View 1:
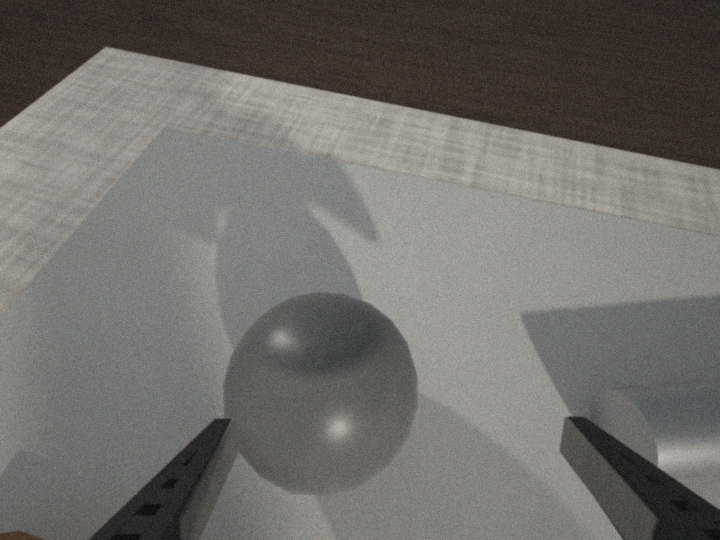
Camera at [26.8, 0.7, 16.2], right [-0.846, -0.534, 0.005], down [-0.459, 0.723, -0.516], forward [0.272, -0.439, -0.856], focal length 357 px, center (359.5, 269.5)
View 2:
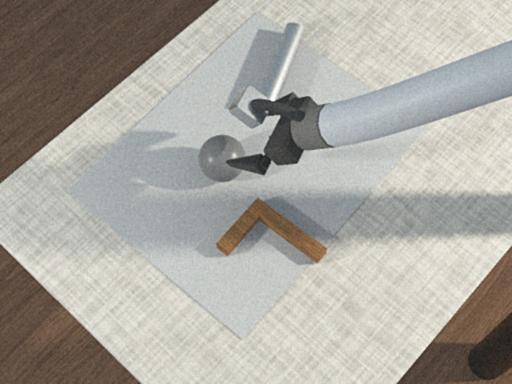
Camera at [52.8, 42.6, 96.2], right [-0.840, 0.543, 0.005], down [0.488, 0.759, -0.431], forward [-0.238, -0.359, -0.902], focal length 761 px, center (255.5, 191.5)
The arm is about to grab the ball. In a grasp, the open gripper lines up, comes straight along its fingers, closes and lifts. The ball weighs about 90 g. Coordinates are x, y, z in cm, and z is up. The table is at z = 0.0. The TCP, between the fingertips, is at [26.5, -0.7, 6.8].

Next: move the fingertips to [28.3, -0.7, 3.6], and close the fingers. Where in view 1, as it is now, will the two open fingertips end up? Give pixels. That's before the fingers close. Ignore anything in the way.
[221, 416] and [457, 415]

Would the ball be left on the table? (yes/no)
no

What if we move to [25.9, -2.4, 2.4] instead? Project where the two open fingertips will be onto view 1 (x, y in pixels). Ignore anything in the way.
[316, 416] and [531, 415]

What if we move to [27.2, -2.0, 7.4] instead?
[245, 367] and [561, 366]

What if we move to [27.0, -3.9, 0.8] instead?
[320, 376] and [503, 375]

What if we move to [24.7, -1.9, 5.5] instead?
[331, 439] and [616, 438]

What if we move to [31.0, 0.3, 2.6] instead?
[156, 402] and [371, 400]

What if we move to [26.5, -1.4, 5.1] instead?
[270, 419] and [540, 418]

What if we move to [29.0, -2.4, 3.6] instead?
[243, 360] and [462, 359]
